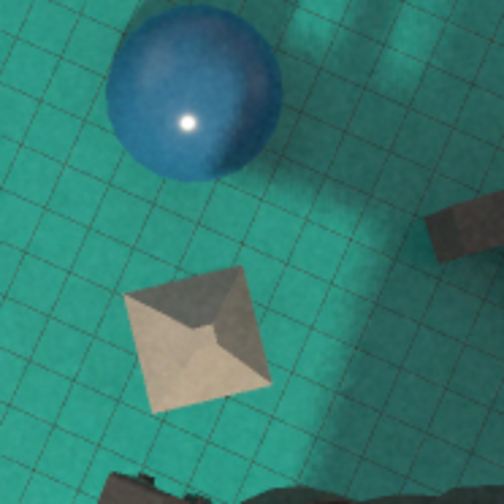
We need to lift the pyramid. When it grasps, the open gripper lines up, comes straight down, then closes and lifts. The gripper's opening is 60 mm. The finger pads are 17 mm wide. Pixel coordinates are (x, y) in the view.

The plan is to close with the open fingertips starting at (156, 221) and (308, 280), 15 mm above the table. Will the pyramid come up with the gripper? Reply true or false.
false
